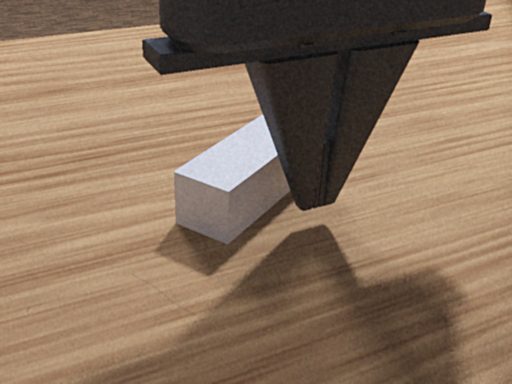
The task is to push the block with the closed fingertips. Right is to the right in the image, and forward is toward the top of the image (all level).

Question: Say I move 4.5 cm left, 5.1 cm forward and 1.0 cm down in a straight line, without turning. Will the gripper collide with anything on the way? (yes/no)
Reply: yes
